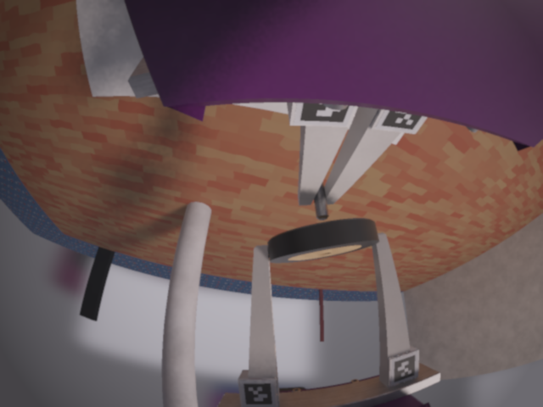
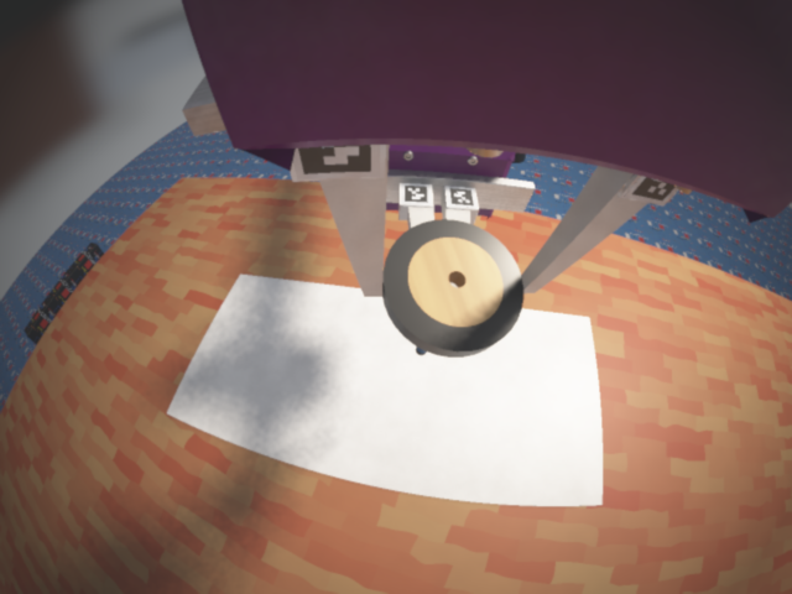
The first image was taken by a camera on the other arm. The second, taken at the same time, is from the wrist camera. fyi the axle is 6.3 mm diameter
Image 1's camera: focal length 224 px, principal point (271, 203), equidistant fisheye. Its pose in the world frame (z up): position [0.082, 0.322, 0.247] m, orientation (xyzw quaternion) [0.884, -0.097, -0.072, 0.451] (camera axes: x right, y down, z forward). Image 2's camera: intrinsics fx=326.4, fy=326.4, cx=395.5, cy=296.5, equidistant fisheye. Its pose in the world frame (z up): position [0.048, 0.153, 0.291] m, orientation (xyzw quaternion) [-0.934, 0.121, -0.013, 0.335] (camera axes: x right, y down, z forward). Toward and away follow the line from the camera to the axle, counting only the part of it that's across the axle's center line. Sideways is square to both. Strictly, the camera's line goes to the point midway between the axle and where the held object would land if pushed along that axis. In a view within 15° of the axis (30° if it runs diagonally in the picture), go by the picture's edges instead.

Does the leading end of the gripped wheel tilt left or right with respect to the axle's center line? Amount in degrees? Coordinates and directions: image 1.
left, 3°
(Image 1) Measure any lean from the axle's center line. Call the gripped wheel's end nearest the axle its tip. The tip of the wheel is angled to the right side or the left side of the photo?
It is angled to the left side.
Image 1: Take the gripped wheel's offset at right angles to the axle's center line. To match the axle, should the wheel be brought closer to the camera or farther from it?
Closer
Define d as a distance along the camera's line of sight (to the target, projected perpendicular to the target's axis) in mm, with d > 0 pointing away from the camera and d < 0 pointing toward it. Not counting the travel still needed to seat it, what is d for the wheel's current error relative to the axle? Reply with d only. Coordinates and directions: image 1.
1
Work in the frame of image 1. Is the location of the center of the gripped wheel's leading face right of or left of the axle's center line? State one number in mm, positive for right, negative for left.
-2
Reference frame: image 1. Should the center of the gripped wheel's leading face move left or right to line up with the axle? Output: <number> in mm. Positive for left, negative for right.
-2
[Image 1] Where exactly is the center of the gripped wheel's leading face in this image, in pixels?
(321, 234)
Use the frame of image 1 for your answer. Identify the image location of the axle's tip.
(323, 219)
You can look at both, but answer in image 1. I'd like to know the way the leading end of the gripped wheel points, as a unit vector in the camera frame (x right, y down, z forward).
[-0.12, -0.93, 0.34]
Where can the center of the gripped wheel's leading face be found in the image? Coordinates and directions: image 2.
(450, 290)
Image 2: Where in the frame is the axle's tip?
(449, 293)
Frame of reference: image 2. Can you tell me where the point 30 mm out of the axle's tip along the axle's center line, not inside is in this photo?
(468, 255)
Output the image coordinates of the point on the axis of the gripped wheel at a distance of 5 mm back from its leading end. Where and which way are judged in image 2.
(453, 284)
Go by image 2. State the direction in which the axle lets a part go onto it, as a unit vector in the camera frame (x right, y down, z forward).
[-0.05, 0.40, 0.92]
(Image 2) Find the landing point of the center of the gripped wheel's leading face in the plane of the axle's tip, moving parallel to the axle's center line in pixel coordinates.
(447, 297)
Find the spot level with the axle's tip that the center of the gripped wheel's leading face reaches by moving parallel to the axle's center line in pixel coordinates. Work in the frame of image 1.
(319, 220)
